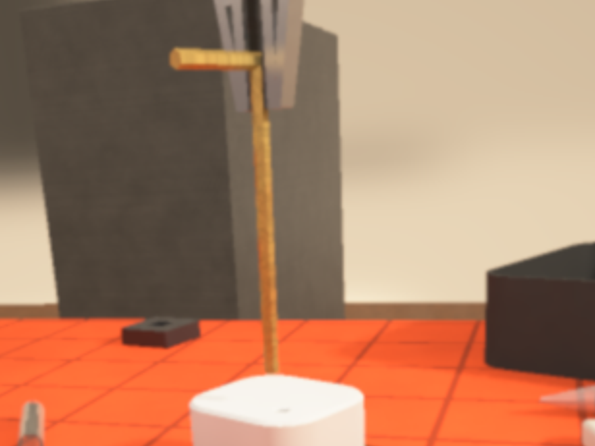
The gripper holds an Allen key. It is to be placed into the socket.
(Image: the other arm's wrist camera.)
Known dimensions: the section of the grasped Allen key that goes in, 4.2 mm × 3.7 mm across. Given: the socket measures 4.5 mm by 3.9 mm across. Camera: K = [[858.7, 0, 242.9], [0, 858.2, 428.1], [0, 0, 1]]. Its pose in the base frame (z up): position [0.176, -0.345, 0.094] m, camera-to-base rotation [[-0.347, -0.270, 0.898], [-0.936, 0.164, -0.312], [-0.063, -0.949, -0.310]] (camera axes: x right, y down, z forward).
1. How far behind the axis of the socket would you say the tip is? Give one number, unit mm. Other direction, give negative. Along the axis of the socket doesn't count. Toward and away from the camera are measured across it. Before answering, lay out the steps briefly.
Tip at [271, 372], socket at [282, 409]
Gap along the axis ≈ 8.6 mm
Pushed straight in, it lands at [273, 402]
Its miss has a component of 8.0 px away from the viewer
Scale that way ≈ 1.04 px/mm
Offset = 8.0 / 1.04 = 7.7 mm
Answer: 7.7
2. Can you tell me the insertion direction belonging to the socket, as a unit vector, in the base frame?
[0.00, 0.00, -1.00]
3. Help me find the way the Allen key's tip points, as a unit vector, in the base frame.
[0.02, 0.00, -1.00]
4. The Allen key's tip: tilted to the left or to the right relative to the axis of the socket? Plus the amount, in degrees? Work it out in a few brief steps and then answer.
Tip at [271, 372]
50 mm back along its center line: [263, 185]
If it were straight, that would be at [261, 185]
The difference has a component of 2.2 px to the right
At about 3.88 px/mm, that's 2.2 / 3.88 = 0.6 mm
Its rear end leans asin(0.6 / 50) = 1° that way, so its tip points to the left
Answer: 1 deg left
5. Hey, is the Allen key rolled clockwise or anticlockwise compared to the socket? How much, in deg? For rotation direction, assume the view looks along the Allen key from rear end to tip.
Unclear from this view: somewhere between 14 deg clockwise and 45 deg anticlockwise. A closer look or another angle would help.
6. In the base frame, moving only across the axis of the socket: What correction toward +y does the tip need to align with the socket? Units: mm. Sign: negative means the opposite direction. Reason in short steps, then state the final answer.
Move to the right ≈ 2.3 mm, along [-0.37, -0.93, 0.00]
Move away from the viewer ≈ -7.7 mm, along [0.93, -0.37, 0.00]
y: 2.3 × -0.93 + -7.7 × -0.37 = 0.7 mm
Answer: 0.7
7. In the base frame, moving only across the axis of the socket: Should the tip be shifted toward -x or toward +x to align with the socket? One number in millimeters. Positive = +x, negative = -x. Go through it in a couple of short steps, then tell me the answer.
Move to the right ≈ 2.3 mm, along [-0.37, -0.93, 0.00]
Move away from the viewer ≈ -7.7 mm, along [0.93, -0.37, 0.00]
x: 2.3 × -0.37 + -7.7 × 0.93 = -8.0 mm
Answer: -8.0
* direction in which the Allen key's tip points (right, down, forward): [0.05, 0.94, 0.33]
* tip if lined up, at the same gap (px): [280, 379]
